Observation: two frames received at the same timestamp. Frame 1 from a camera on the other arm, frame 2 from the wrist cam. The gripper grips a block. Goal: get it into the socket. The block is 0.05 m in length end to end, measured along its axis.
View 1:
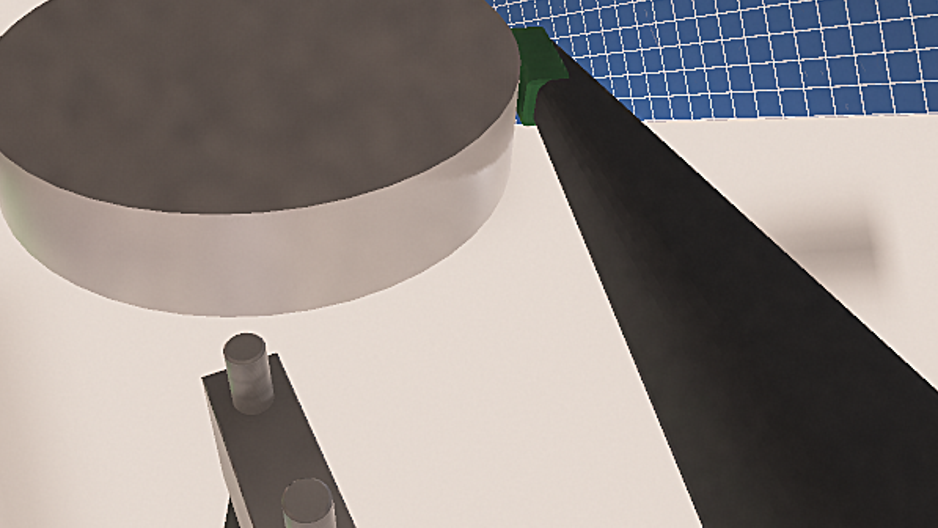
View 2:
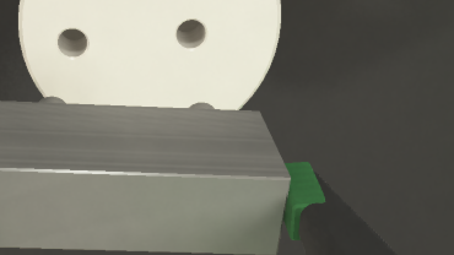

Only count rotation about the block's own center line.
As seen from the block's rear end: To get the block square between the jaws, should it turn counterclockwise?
yes
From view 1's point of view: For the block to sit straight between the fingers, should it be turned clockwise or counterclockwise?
clockwise
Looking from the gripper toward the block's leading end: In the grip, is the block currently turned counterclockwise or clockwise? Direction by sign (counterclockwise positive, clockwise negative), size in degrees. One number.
-7
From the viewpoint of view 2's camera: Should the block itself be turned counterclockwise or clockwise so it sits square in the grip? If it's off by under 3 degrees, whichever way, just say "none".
counterclockwise
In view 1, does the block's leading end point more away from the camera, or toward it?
toward
